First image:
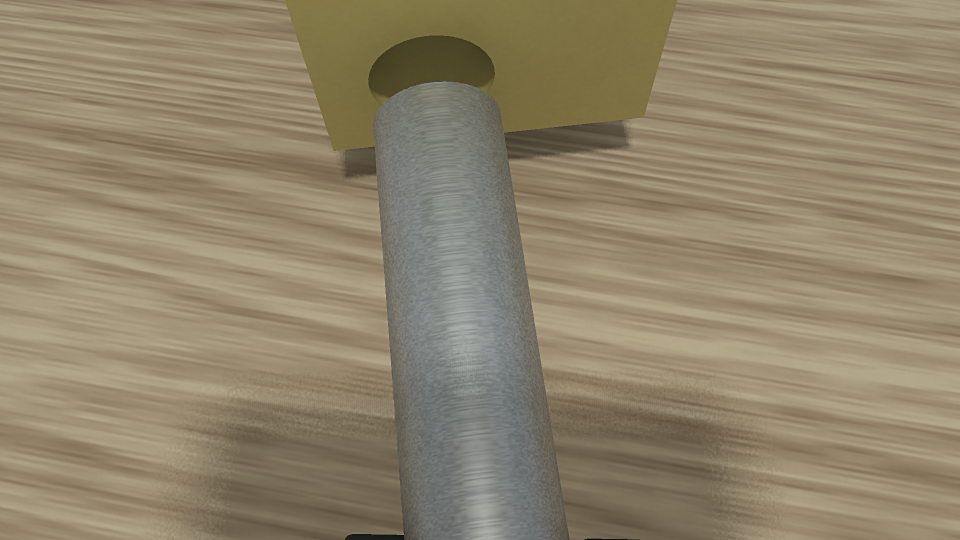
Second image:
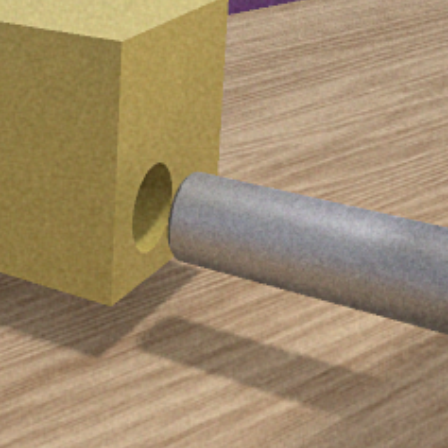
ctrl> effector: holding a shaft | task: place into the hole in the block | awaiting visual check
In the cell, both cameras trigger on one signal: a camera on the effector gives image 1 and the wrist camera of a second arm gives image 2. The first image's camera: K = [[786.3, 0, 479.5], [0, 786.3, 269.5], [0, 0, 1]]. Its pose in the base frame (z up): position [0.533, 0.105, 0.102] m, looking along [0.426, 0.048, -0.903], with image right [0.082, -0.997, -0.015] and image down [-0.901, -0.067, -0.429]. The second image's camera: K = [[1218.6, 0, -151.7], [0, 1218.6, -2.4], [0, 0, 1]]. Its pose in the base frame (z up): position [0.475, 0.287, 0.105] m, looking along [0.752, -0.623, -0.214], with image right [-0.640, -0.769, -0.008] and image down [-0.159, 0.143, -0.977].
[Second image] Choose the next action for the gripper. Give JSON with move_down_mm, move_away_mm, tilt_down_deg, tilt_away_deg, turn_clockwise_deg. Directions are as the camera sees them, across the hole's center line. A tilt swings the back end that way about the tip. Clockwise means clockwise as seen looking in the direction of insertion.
{"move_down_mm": 0.1, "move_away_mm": 0.0, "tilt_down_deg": 0, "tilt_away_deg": 0, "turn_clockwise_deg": 0}
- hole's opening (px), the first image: (432, 80)
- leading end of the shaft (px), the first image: (436, 117)
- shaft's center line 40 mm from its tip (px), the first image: (474, 439)
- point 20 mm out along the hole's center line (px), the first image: (448, 217)
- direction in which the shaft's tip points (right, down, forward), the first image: [-0.12, -0.90, 0.43]
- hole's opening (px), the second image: (152, 207)
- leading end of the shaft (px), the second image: (184, 215)
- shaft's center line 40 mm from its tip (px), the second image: (433, 277)
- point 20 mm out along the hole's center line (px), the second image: (265, 235)
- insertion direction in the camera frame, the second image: [-0.78, -0.13, 0.61]
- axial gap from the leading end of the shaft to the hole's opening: 5.9 mm
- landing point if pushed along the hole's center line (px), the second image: (152, 207)
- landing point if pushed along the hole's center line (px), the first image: (432, 79)
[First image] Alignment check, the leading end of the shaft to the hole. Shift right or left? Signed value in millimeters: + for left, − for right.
0.0
